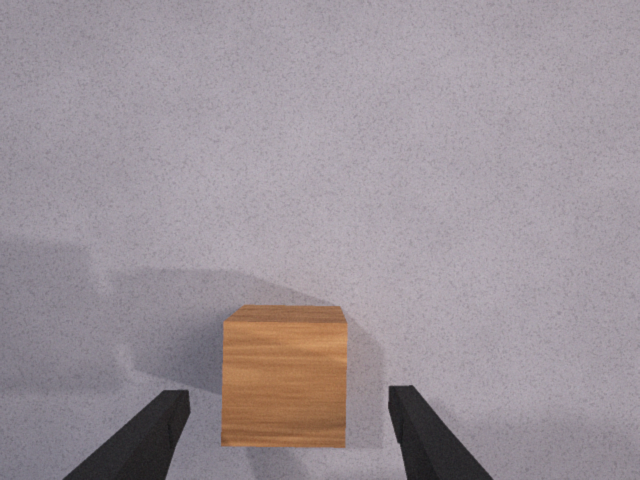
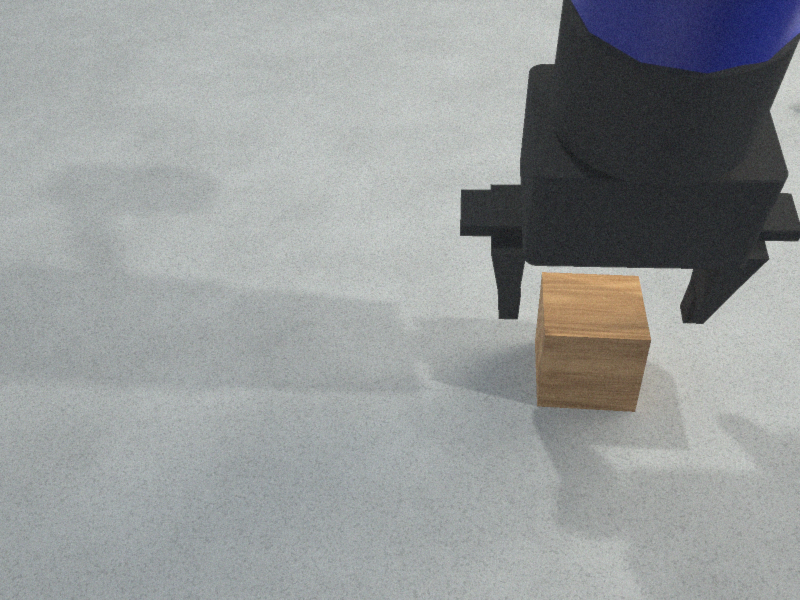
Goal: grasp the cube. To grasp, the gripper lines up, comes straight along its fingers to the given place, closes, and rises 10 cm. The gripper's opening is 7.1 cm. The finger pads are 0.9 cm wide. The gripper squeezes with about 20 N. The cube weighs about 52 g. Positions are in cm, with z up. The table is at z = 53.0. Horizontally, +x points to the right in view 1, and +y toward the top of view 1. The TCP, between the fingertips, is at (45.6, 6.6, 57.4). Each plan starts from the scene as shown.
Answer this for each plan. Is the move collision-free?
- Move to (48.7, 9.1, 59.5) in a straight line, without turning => Yes
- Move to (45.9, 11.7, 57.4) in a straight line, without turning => Yes
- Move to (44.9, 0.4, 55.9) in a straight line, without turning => Yes
